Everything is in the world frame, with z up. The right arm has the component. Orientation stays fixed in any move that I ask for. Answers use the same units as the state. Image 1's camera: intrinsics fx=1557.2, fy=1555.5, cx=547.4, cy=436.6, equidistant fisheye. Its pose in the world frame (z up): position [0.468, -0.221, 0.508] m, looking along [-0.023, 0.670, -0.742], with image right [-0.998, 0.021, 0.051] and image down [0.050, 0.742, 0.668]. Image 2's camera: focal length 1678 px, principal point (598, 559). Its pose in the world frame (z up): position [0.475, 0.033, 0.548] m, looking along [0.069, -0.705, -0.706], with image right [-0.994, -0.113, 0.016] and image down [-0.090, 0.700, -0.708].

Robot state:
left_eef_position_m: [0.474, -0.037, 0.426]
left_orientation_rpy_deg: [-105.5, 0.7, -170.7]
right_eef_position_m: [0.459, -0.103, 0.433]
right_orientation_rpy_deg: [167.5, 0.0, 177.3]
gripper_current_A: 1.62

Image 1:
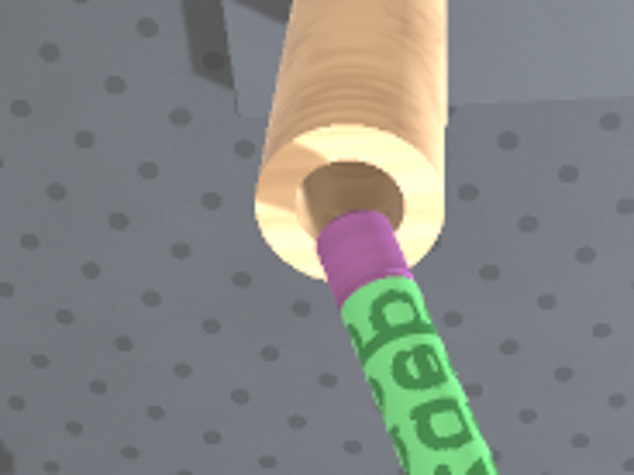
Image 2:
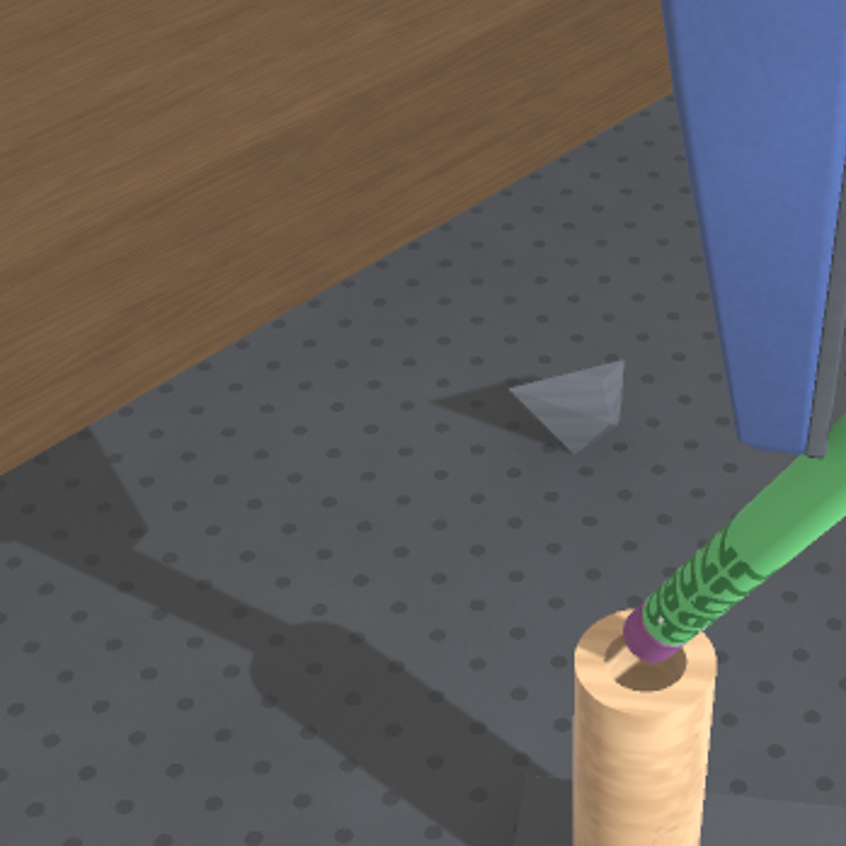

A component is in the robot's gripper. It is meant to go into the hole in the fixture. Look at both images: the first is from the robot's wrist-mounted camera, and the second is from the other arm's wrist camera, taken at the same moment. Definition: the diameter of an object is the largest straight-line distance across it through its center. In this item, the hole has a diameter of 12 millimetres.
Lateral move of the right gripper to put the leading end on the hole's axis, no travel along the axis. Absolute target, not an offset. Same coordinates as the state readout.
[0.459, -0.103, 0.433]

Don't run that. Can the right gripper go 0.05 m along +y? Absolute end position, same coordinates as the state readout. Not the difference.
[0.459, -0.053, 0.433]

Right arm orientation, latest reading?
[167.5, 0.0, 177.3]
